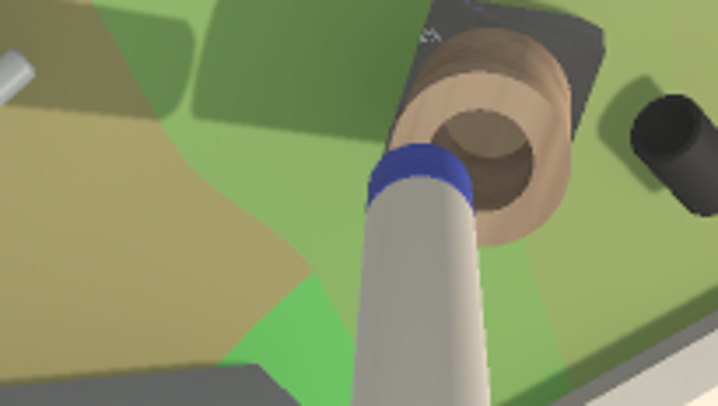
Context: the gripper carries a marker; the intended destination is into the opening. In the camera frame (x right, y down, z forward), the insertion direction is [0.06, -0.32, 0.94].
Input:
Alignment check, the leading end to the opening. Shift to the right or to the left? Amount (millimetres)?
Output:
7.3 mm right

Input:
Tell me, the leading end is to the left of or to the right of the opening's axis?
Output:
Left

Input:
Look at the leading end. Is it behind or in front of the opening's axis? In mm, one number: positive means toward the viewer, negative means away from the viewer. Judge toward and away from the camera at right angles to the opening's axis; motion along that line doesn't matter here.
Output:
-5.4

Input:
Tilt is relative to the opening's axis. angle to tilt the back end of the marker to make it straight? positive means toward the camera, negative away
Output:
+3°

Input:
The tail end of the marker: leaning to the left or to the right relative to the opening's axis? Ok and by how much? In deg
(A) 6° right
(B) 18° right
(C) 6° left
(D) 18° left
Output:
A

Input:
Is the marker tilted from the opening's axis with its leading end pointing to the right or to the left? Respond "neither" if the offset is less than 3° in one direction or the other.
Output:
Left

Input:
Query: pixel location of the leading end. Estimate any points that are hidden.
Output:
[419, 189]

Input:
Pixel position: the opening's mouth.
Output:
[480, 161]

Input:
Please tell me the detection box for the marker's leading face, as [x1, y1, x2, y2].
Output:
[375, 147, 464, 230]

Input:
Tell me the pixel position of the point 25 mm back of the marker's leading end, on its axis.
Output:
[420, 261]

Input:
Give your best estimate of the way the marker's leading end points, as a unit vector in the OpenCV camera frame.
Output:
[-0.03, -0.40, 0.92]

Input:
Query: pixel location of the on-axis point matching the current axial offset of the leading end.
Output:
[479, 167]

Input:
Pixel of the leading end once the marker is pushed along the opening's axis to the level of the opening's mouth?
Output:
[421, 183]
